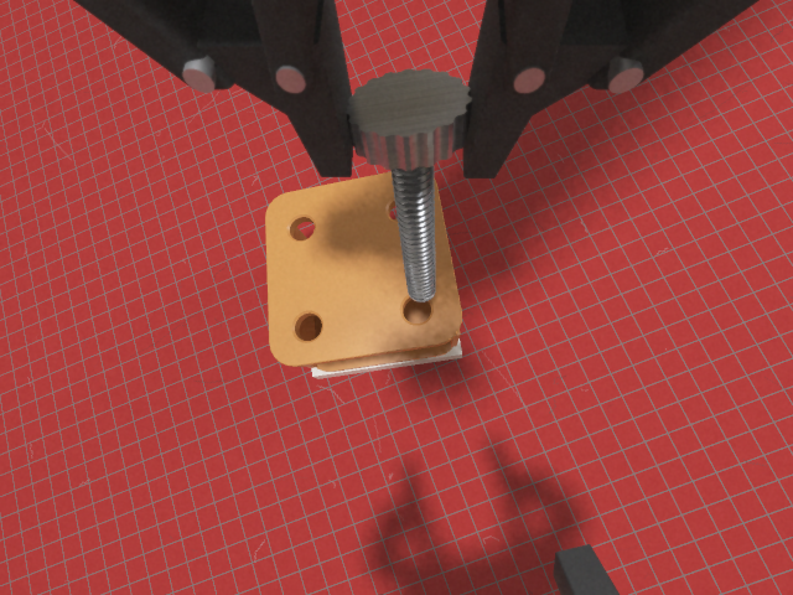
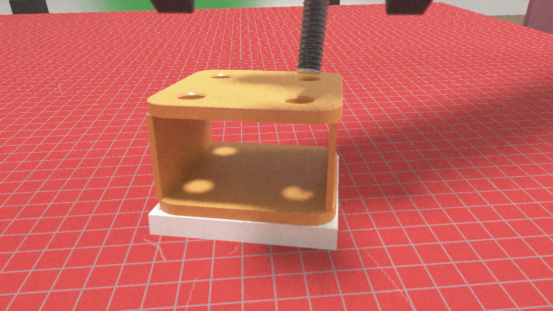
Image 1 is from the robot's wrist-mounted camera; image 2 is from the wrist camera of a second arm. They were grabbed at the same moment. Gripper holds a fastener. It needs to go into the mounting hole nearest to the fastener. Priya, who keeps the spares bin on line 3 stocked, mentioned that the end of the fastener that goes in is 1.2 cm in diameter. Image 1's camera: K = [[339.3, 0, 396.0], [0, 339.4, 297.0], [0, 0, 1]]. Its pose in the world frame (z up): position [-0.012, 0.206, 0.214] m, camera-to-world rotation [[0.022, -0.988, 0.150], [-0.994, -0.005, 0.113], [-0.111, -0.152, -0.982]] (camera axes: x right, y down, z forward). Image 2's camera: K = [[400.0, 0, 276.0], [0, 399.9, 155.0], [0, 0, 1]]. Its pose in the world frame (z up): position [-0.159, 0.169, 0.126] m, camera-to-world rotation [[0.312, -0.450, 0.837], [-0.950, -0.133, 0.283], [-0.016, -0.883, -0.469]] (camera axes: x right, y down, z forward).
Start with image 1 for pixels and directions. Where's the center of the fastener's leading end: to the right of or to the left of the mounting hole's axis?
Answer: right

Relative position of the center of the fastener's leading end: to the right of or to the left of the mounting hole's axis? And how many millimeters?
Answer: right, 3 mm

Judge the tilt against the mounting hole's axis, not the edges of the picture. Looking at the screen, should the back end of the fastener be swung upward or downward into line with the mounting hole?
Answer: downward

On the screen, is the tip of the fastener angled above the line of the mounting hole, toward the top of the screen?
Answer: No

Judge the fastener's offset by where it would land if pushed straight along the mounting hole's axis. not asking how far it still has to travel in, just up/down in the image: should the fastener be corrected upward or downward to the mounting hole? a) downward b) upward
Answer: a

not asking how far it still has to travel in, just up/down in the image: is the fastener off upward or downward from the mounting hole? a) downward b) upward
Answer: b

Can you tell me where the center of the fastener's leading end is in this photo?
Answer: [421, 290]

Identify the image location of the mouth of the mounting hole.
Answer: [416, 308]

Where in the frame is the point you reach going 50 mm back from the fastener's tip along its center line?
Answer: [414, 196]

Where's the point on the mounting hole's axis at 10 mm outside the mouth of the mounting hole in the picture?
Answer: [415, 303]

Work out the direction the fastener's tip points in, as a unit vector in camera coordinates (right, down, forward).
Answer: [0.10, 0.54, 0.84]

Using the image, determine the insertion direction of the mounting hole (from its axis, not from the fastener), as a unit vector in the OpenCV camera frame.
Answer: [0.13, 0.26, 0.96]

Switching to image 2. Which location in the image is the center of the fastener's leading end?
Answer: [308, 73]

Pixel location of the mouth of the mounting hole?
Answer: [299, 99]

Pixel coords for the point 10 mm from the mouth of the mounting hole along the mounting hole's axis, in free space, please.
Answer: [299, 77]

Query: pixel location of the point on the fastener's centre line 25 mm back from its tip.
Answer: [314, 16]

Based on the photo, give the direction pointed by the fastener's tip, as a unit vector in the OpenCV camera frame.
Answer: [-0.10, 0.99, 0.09]

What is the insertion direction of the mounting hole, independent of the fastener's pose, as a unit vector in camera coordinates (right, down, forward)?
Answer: [0.00, 0.93, 0.37]

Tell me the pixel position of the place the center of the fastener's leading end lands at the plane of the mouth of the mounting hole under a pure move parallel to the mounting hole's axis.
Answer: [308, 97]

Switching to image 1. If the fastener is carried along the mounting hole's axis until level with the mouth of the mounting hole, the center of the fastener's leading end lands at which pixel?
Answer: [423, 297]

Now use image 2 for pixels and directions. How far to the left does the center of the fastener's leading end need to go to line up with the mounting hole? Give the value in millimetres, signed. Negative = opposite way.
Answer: 4

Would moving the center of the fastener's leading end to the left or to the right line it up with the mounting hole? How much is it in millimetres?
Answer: left, 4 mm
